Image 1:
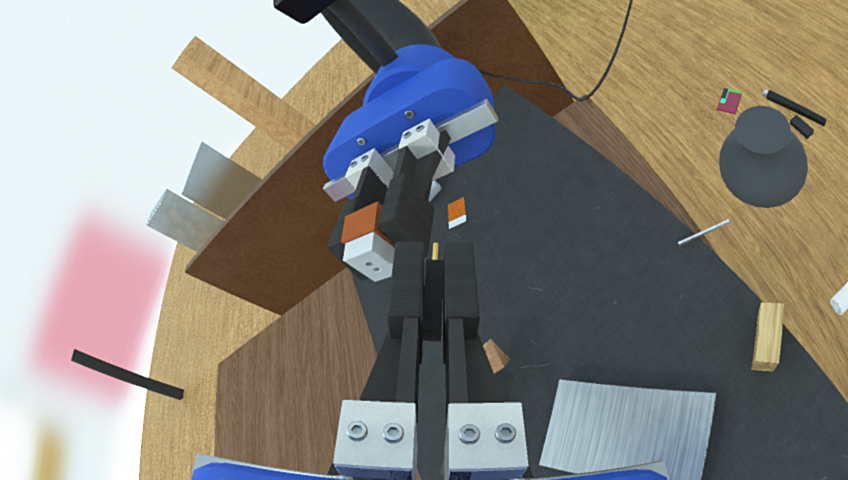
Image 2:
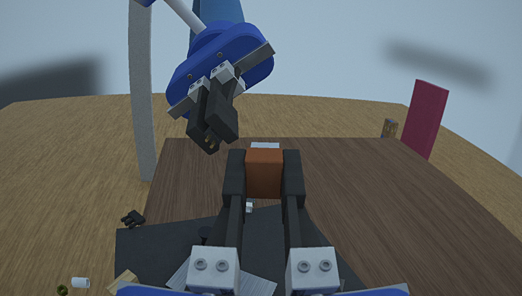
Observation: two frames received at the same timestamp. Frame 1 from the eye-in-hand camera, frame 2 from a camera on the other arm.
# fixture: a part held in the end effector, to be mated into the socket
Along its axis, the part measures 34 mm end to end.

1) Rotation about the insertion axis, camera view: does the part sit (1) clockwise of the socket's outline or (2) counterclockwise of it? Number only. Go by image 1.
1
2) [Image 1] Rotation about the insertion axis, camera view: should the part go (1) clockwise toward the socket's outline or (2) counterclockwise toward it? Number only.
2
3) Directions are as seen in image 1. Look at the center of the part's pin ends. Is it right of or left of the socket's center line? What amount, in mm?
right, 23.9 mm
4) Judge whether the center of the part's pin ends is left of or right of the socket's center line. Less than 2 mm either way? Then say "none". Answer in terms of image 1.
right
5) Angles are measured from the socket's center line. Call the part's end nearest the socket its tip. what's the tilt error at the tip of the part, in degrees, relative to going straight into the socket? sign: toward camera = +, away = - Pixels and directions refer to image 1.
+3°
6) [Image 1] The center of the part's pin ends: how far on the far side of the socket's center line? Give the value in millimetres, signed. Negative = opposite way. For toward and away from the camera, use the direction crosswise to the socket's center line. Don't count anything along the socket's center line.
-25.9
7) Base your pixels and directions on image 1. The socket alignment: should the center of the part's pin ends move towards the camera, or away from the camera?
away
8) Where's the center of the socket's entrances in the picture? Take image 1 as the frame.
(373, 267)
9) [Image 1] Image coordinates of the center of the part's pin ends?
(435, 247)
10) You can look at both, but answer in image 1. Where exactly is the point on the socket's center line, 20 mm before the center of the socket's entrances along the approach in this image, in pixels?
(369, 309)
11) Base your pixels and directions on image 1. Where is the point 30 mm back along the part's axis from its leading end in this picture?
(432, 325)
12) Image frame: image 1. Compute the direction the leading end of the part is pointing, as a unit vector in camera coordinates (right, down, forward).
[0.05, -0.84, 0.54]
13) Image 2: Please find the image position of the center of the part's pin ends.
(208, 143)
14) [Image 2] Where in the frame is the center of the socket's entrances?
(265, 157)
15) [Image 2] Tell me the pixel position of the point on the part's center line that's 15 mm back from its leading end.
(215, 134)
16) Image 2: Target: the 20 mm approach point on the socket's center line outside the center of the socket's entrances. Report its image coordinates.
(266, 142)
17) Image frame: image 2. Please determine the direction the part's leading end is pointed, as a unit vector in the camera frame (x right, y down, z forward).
[-0.10, 0.44, -0.89]
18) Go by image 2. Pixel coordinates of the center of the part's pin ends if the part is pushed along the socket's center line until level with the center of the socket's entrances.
(206, 148)
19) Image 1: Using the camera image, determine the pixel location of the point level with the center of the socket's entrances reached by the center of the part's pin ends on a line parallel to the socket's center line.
(435, 234)
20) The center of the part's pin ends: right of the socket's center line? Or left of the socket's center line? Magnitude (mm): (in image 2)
left, 35.0 mm
